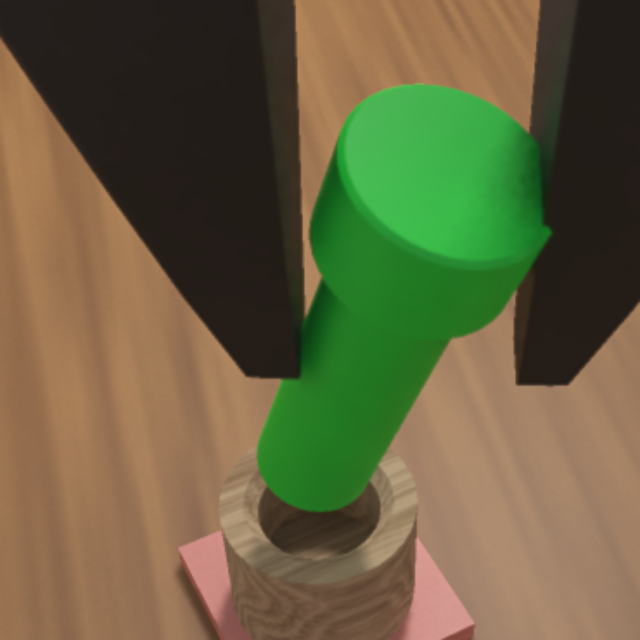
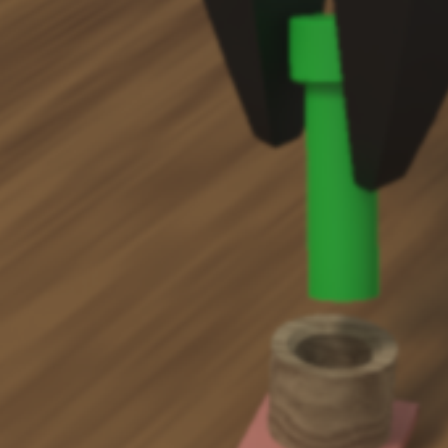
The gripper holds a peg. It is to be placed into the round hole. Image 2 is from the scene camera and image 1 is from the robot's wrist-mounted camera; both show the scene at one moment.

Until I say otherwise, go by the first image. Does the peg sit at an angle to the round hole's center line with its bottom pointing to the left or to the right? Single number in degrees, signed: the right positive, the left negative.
-14
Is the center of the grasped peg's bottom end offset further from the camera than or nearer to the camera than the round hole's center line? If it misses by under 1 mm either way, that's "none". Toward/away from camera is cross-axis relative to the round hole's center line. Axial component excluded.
Nearer
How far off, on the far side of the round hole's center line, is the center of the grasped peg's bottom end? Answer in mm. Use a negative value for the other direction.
-2
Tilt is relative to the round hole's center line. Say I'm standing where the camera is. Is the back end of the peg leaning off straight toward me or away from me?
Toward
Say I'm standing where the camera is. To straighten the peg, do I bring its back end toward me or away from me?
Away
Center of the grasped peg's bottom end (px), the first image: (314, 458)
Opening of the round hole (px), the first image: (319, 500)
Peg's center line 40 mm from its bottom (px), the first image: (417, 244)
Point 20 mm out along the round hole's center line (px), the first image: (311, 384)
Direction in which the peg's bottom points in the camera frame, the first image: [-0.33, 0.48, 0.81]
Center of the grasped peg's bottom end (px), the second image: (343, 295)
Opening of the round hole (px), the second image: (334, 345)
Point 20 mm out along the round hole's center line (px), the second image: (340, 247)
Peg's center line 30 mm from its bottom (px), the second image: (342, 129)
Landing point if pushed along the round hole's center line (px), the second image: (340, 342)
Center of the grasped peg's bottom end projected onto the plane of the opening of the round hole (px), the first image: (318, 511)
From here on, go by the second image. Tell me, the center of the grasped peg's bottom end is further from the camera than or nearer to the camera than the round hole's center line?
Further
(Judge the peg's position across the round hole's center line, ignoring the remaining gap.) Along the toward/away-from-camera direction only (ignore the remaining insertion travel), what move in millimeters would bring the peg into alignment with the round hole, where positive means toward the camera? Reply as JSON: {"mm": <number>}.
{"mm": 1}
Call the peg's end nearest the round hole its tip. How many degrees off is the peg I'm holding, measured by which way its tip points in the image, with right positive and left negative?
4°
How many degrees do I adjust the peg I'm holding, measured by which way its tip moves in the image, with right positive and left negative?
-4°
